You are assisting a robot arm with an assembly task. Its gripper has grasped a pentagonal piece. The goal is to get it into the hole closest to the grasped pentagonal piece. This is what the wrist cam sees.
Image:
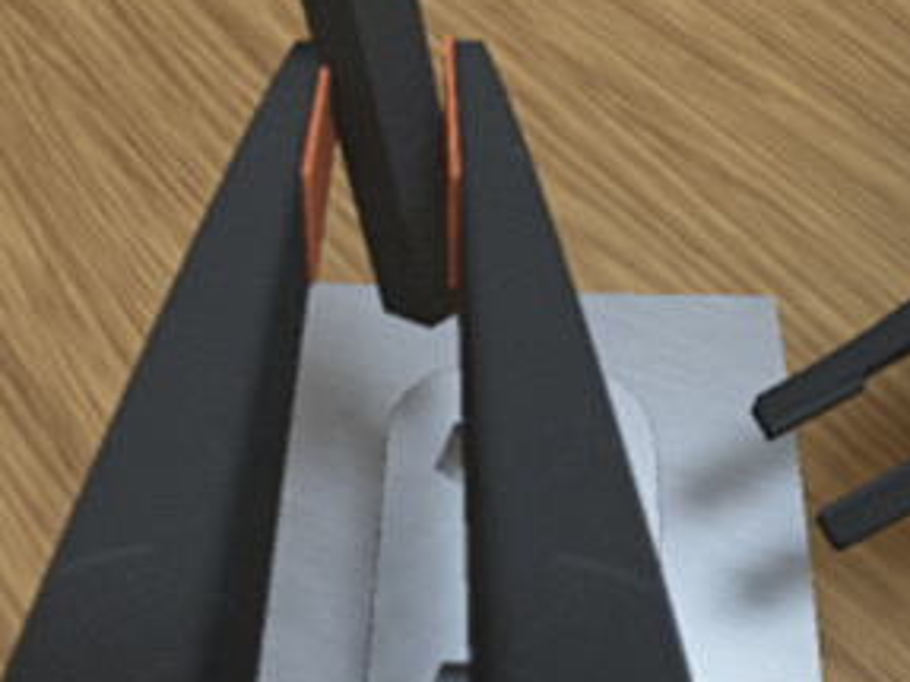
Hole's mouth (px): (481, 456)
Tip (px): (432, 295)
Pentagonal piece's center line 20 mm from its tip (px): (408, 194)
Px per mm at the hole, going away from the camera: 4.9
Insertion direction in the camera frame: [0.03, 0.69, 0.73]
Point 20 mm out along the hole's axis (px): (487, 408)
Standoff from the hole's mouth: 34.8 mm
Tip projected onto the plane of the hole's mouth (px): (430, 395)
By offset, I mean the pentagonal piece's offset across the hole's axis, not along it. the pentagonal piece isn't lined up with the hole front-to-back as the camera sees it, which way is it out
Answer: back, away from the camera
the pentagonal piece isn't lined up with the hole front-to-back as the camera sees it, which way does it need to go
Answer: forward, toward the camera
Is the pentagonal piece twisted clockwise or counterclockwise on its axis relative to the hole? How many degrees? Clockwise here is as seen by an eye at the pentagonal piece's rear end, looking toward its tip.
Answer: 2.9° counterclockwise
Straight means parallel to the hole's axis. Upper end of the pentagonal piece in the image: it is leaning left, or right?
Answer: left
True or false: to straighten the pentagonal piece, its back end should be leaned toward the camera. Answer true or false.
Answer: true
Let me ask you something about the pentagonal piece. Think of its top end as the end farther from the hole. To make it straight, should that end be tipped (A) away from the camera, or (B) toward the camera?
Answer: B
